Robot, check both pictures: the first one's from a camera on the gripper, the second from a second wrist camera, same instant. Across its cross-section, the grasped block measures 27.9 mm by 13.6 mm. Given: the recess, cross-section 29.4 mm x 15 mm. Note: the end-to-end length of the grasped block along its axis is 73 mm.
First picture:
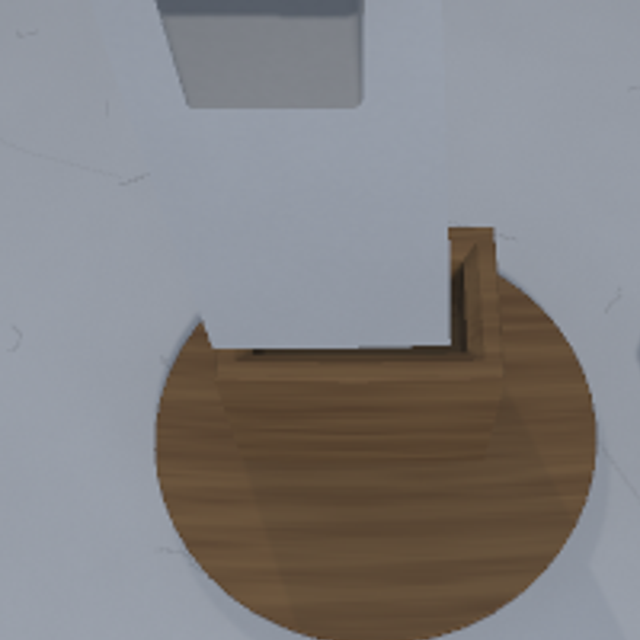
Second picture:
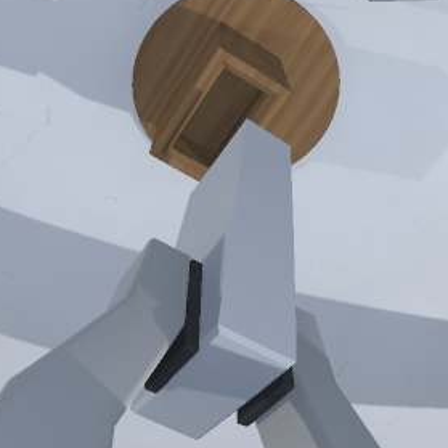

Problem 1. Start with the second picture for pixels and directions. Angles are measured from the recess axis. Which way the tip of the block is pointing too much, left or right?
It points too much to the right.
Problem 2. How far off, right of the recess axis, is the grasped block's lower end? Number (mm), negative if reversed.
5.2
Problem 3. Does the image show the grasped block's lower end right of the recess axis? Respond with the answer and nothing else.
Yes
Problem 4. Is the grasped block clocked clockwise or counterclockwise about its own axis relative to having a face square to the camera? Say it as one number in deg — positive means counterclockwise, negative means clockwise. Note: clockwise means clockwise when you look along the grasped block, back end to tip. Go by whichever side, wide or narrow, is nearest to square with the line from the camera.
-27
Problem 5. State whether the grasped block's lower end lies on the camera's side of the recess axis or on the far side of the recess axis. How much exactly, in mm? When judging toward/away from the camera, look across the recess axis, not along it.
Far side, 7.1 mm
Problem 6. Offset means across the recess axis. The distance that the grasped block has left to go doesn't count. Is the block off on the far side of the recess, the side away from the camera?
Yes
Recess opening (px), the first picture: [360, 300]
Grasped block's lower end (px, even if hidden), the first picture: [333, 304]
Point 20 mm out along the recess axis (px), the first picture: [356, 223]
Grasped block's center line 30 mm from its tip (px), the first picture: [303, 141]
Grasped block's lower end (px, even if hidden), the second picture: [238, 169]
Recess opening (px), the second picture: [218, 124]
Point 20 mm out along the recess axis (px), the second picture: [218, 156]
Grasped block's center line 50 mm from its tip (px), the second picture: [220, 296]
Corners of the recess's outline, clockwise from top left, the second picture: [224, 69], [269, 97], [213, 174], [170, 150]
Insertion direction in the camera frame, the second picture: [-0.02, -0.37, 0.93]
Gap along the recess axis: 14.5 mm
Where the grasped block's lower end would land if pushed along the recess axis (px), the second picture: [237, 146]
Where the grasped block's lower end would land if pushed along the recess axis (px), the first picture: [337, 354]
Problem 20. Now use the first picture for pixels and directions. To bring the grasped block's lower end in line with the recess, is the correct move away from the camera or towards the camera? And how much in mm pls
Away, 8.1 mm
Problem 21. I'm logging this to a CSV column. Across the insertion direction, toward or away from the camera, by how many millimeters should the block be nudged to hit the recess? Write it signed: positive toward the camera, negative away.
-8.1
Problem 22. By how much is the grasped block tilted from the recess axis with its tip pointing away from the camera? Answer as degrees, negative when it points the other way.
-5
